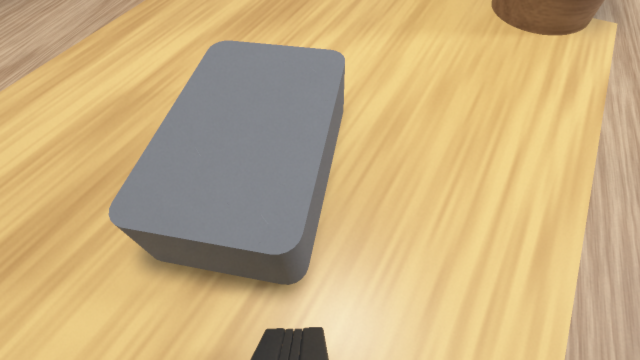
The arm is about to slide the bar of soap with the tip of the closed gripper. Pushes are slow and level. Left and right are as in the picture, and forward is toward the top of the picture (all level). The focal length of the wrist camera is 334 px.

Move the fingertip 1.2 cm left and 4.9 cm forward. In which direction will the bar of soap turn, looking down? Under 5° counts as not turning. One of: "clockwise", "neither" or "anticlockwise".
neither

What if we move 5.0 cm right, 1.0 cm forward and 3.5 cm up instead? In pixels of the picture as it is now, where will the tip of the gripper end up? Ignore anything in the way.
[525, 265]
